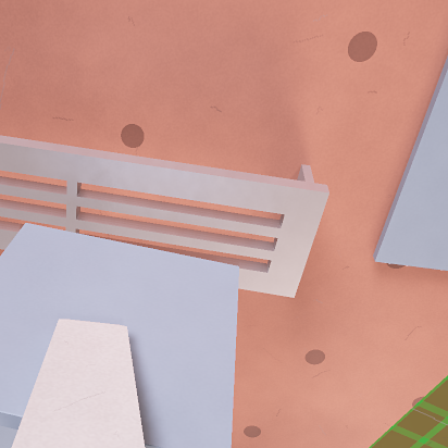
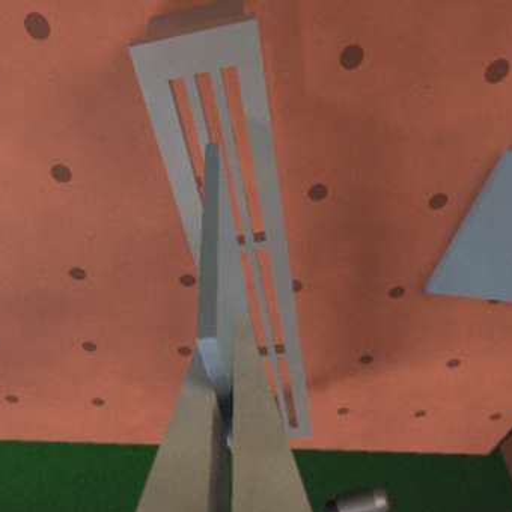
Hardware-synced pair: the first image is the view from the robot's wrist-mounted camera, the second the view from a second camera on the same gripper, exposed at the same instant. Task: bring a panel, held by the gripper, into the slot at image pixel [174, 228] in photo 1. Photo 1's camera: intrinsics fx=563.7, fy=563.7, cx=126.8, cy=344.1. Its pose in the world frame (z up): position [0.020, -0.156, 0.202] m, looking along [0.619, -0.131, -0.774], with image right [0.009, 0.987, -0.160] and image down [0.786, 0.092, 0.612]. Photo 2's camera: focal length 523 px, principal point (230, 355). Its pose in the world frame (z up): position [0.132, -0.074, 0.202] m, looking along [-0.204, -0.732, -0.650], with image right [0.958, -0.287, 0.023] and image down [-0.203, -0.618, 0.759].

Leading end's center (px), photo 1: (130, 250)
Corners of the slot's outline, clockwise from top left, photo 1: (76, 206), (277, 238), (274, 251), (75, 219)
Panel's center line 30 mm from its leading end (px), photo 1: (110, 302)
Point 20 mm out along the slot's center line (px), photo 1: (168, 258)
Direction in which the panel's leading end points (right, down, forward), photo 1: [0.18, -0.59, 0.79]
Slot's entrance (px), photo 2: (223, 170)
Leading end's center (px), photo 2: (229, 231)
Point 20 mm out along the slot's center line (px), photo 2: (224, 202)
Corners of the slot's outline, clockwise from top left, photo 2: (194, 74), (209, 71), (245, 244), (233, 246)
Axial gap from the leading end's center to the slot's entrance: 19.5 mm
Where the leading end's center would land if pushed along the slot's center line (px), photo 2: (228, 199)
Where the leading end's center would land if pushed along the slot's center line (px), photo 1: (139, 221)
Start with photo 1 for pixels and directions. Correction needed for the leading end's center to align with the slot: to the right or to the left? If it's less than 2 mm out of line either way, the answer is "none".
Right
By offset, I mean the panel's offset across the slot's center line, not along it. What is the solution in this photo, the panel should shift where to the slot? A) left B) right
B
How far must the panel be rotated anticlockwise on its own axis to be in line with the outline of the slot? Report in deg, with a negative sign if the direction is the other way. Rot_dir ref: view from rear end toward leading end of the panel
2
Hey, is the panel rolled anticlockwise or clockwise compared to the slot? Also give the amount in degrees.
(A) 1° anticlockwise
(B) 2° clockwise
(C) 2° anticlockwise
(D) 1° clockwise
B
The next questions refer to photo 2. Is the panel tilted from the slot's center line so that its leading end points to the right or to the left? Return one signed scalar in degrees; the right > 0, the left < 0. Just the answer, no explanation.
1
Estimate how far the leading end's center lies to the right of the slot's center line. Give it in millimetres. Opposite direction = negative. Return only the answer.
1.5
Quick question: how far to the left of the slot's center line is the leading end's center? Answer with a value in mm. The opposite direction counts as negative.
-1.5
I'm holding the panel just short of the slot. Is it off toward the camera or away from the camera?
It's off away from the camera.
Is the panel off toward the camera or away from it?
away
